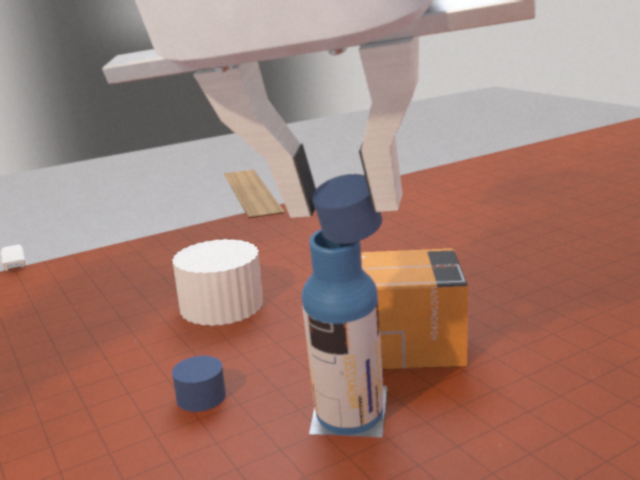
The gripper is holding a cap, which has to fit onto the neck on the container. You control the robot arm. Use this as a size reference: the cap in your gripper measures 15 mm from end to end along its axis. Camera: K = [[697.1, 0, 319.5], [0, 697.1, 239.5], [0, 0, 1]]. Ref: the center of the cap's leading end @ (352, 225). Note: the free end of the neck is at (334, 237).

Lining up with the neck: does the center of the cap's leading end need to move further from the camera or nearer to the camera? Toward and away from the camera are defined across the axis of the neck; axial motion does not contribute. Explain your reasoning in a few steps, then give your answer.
Leading end at (352, 225), neck at (334, 237)
Gap along the axis ≈ 3.4 mm
Pushed straight on, it lands at (353, 234)
Its miss has a component of 2.4 px further from the camera
Scale that way ≈ 1.42 px/mm
Offset = 2.4 / 1.42 = 1.7 mm
Answer: nearer
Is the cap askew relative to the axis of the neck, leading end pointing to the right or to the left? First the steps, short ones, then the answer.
Leading end at (352, 225)
10 mm back along its center line: (346, 202)
If it were straight, that would be at (350, 200)
The difference has a component of 4.7 px to the left
At about 2.89 px/mm, that's 4.7 / 2.89 = 1.6 mm
Its tail end leans asin(1.6 / 10) = 9° that way, so its leading end points to the right
Answer: right
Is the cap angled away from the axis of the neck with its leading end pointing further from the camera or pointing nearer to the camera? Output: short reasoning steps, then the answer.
If it were straight, the cap would be seen about 60° from end-on
It's seen about 57° from end-on
Its tail end leans 60 - 57 = 3° nearer to the camera, so its leading end points further from the camera
Answer: further
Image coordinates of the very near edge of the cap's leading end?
(354, 242)
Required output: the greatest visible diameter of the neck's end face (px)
51
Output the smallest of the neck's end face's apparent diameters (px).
26
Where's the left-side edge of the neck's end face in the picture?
(309, 239)
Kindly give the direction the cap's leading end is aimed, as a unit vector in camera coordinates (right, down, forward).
[0.25, 0.80, 0.55]
